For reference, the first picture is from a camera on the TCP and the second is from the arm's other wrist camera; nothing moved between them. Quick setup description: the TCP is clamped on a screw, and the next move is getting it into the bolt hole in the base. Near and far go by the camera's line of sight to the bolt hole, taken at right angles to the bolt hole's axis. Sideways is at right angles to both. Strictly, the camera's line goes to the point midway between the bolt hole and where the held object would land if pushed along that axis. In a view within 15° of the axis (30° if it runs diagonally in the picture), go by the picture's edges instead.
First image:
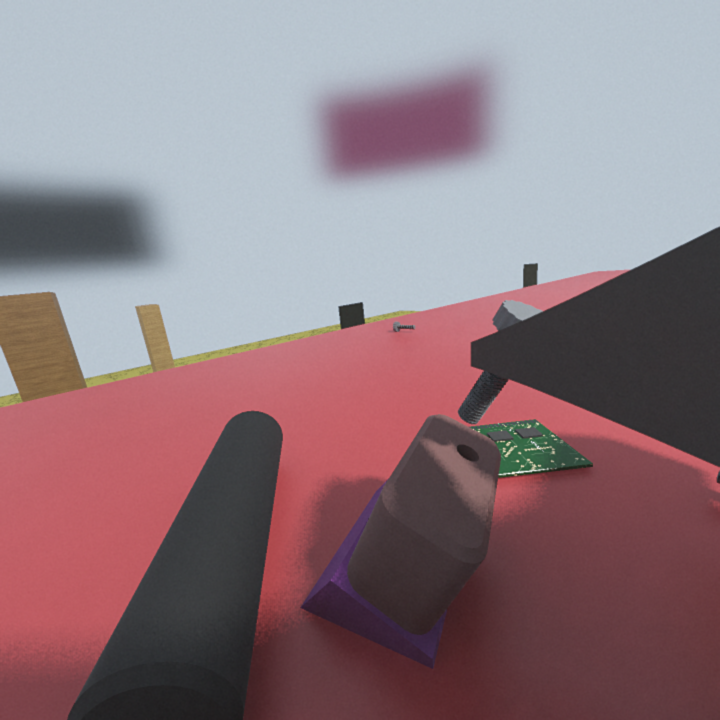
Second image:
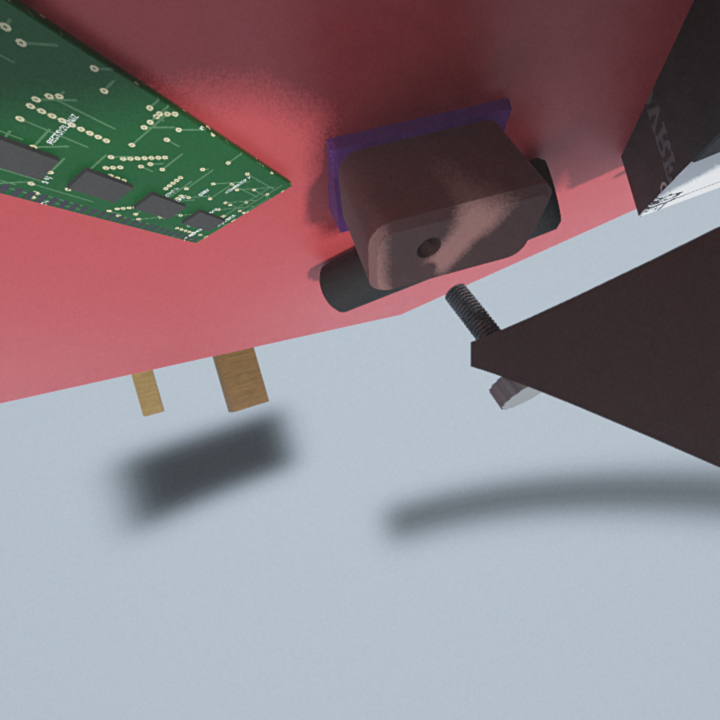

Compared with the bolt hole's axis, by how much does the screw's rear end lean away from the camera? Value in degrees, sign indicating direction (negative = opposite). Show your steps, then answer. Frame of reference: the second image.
Leading end at [454, 291]
30 mm back along its center line: [532, 391]
If it were straight, that would be at [513, 400]
The difference has a component of 0.2 px toward the camera
At about 0.85 px/mm, that's 0.2 / 0.85 = 0.2 mm
Its rear end leans asin(0.2 / 30) = 0° that way
So: 0
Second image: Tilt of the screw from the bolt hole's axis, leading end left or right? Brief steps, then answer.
Leading end at [454, 291]
30 mm back along its center line: [532, 391]
If it were straight, that would be at [513, 400]
The difference has a component of 21.6 px right
At about 5.15 px/mm, that's 21.6 / 5.15 = 4.2 mm
Its rear end leans asin(4.2 / 30) = 8° that way, so its leading end points left
So: Left
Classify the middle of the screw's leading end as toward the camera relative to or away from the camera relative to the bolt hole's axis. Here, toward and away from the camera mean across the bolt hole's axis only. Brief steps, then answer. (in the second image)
The second image: leading end at [454, 291], bolt hole at [429, 248]
The first image: leading end at [467, 416], bolt hole at [467, 452]
Let g be the gap along the axis, d the offset away from the second image's camera, and s the offset to the right in the second image
s ≈ 0.5 mm
In the second image it looks 12.5 mm out along the axis: 0.79 g + 0.61 d = 12.5
In the first image it looks 8.0 mm out along the axis: 0.85 g - 0.29 d - 0.44 s = 8.0
Solving: g = 11.6 mm, d = 5.5 mm
So: Away
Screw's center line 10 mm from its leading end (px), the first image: [487, 388]
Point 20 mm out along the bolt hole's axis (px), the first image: [501, 394]
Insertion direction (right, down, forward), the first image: [-0.29, 0.86, 0.43]
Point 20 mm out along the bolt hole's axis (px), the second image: [462, 311]
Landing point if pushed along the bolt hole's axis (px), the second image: [437, 258]
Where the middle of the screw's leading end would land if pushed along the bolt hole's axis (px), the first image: [449, 449]
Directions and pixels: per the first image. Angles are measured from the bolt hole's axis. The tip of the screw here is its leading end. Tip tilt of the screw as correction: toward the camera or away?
As correction, the tip should be tilted 7° toward the camera.
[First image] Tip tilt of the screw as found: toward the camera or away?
As found, the tip is tilted 7° away from the camera.
